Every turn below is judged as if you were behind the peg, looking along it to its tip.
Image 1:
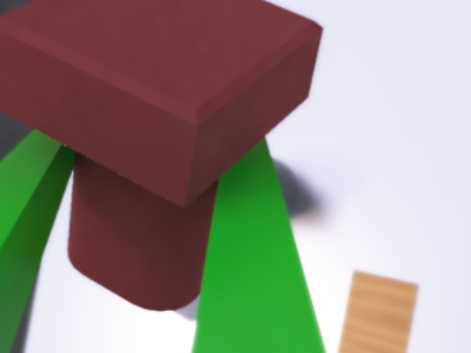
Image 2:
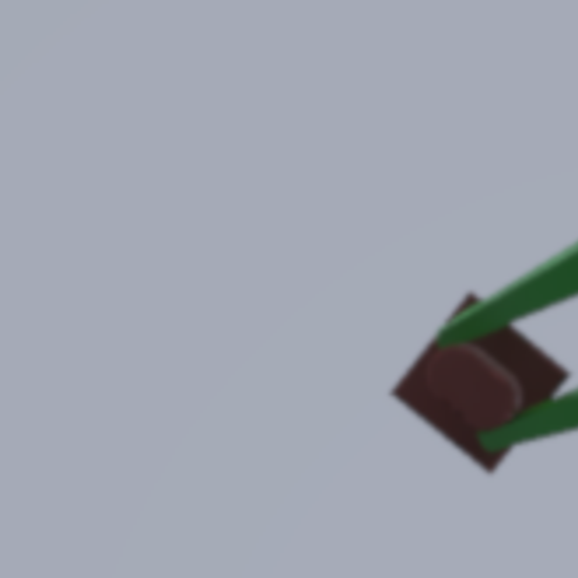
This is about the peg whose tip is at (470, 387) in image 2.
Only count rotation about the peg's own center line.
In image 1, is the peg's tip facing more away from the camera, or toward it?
Away

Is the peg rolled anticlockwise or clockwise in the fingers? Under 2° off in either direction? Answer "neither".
Clockwise
